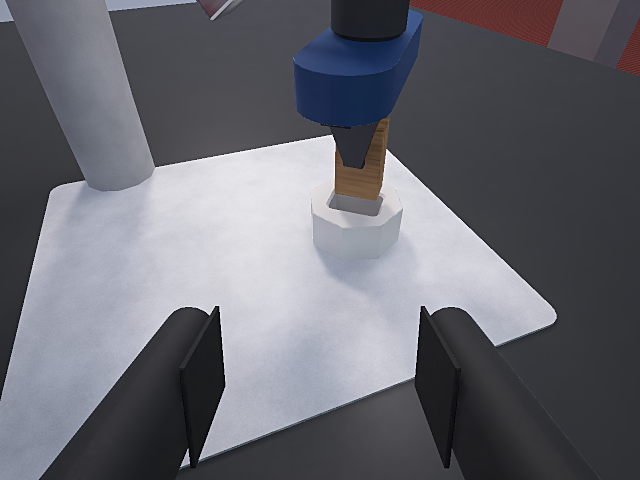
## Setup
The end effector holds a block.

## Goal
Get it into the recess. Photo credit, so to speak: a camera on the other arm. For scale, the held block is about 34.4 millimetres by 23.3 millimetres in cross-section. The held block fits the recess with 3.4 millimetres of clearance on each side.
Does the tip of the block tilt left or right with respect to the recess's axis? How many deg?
0°

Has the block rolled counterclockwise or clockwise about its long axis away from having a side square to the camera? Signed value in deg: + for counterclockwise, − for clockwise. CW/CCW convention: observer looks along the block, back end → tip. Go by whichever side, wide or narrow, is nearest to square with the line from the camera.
-12

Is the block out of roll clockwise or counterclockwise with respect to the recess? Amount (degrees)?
0°

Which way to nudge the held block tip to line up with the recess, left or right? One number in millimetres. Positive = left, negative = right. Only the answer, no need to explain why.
1.2

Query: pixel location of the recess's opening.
(356, 200)

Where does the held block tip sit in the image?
(358, 189)

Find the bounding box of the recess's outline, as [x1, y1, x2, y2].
[327, 186, 384, 215]

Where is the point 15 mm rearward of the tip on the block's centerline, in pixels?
(359, 173)

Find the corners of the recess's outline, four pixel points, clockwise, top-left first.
(337, 186), (384, 194), (377, 215), (327, 206)

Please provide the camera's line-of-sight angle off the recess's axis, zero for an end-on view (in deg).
54°

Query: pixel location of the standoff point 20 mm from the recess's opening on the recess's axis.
(357, 179)

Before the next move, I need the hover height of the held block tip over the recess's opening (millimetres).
10.7 mm

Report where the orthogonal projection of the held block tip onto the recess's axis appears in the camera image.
(357, 189)

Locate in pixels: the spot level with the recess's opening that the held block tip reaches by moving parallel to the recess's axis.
(357, 200)
